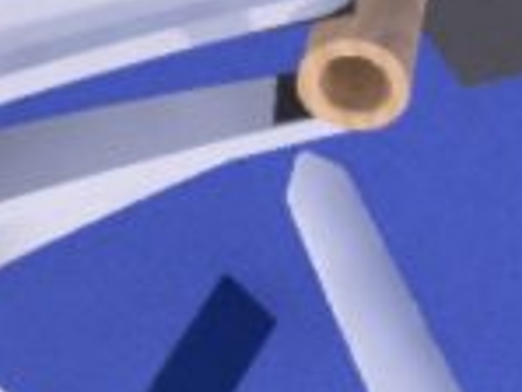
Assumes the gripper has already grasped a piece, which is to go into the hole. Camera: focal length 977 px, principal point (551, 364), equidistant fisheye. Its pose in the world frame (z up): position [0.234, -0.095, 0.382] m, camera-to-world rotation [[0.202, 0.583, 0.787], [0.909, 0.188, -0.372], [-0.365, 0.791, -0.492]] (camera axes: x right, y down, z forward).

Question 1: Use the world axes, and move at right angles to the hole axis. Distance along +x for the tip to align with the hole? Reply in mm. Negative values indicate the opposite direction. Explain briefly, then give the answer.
Move right ≈ 4.0 mm, along [0.52, 0.79, -0.32]
Move to the far side ≈ -5.2 mm, along [0.85, -0.48, 0.20]
x: 4.0 × 0.52 + -5.2 × 0.85 = -2.3 mm
Answer: -2.3
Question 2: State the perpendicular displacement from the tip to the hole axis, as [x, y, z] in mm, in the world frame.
[-2.4, 5.6, -2.3]
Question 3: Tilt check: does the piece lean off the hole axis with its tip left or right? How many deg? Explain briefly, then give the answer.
Tip at (304, 158)
30 mm back along its center line: (375, 311)
If it were straight, that would be at (261, 342)
The difference has a component of 105.0 px right
At about 9.2 px/mm, that's 105.0 / 9.2 = 11.4 mm
Its tail end leans asin(11.4 / 30) = 22° that way, so its tip points left
Answer: Left, 22°
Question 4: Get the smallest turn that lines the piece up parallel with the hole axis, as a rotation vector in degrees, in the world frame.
[25, -2, 1]
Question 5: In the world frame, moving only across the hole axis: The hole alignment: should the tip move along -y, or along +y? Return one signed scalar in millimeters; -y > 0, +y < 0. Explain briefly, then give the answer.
Move right ≈ 4.0 mm, along [0.52, 0.79, -0.32]
Move to the far side ≈ -5.2 mm, along [0.85, -0.48, 0.20]
y: 4.0 × 0.79 + -5.2 × -0.48 = 5.7 mm
Answer: -5.7
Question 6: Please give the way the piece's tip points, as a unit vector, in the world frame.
[-0.04, -0.74, -0.68]
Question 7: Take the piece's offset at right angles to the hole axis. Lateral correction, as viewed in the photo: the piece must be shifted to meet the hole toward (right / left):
Right
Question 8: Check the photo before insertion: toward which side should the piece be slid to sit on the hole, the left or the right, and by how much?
The right, 4.0 mm
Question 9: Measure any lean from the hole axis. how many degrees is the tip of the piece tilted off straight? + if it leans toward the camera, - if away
-12°
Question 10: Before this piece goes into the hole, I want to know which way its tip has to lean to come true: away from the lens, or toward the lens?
Toward the lens
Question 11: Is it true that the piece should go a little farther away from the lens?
No
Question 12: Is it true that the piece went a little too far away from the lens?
Yes
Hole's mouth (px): (353, 86)
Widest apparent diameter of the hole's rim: 71 px
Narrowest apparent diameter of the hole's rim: 55 px
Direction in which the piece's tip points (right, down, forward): [-0.43, -0.69, 0.58]
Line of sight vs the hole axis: 38°
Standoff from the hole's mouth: 10.1 mm
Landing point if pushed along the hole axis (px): (317, 109)
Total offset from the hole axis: 6.5 mm
